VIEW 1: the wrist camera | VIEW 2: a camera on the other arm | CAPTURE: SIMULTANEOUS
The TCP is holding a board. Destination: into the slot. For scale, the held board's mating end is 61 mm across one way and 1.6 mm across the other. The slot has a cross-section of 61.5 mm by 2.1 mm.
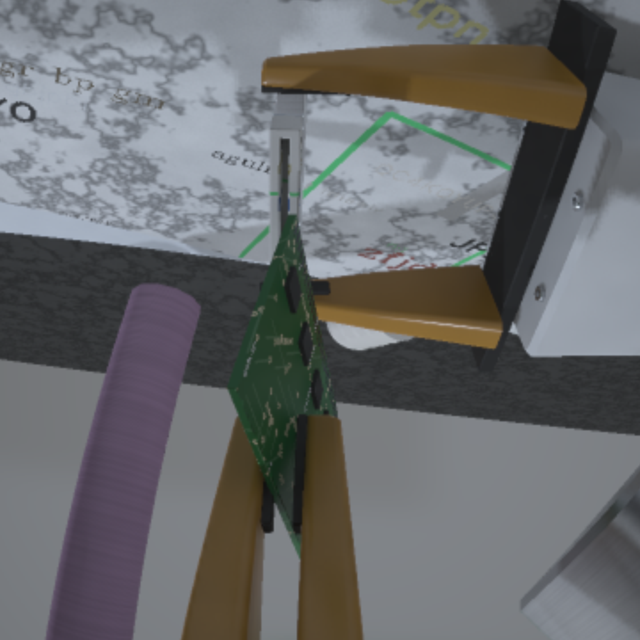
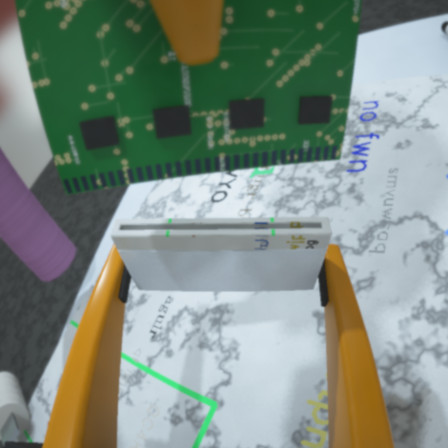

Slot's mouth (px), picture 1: (283, 245)
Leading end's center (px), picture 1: (317, 328)
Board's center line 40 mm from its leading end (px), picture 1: (280, 484)
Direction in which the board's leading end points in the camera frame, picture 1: [0.15, -0.75, 0.65]
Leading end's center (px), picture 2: (205, 172)
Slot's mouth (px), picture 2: (218, 226)
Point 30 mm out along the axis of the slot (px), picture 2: (210, 141)
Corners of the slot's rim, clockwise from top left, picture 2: (122, 224), (319, 222), (320, 227), (120, 229)
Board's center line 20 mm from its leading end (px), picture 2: (198, 80)
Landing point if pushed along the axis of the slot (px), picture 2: (215, 252)
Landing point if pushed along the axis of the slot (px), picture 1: (320, 249)
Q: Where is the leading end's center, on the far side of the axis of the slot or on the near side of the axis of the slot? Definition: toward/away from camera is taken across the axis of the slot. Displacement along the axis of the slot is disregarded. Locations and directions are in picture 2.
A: Near side
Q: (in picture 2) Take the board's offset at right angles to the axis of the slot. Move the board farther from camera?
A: Yes
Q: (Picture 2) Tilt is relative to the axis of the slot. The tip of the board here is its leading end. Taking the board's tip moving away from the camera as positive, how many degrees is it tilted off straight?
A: -8°
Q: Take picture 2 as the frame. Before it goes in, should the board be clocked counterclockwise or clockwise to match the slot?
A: clockwise
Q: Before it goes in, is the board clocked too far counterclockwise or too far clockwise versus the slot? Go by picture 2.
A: counterclockwise
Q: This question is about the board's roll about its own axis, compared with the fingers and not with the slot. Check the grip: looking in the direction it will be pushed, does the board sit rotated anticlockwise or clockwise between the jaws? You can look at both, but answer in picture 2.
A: It sits rotated anticlockwise between the jaws.
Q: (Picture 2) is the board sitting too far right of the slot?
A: no
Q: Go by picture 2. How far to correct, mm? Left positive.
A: -1.8 mm
